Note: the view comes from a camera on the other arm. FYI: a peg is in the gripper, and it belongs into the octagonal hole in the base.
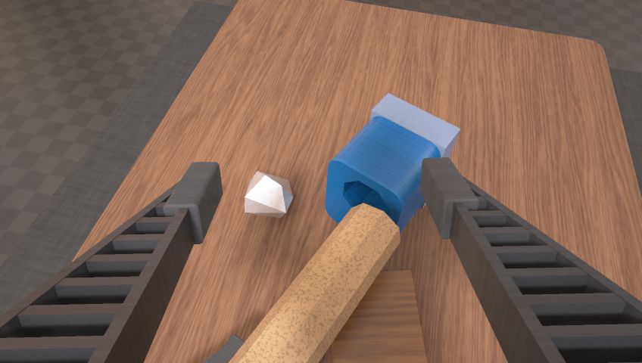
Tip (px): (375, 224)
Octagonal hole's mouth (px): (365, 202)
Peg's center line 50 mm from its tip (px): (330, 286)
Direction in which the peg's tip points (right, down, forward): [0.57, -0.65, 0.50]
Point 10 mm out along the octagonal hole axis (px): (356, 212)
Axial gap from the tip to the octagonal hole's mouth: 13.3 mm
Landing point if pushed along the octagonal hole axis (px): (386, 210)
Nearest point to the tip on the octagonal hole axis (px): (353, 215)
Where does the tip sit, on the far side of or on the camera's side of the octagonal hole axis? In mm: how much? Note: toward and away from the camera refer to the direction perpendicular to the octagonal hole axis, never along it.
Camera's side, 8.6 mm
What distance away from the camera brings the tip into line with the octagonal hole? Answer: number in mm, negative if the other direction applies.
8.6
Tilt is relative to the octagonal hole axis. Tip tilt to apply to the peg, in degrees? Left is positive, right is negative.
-2°
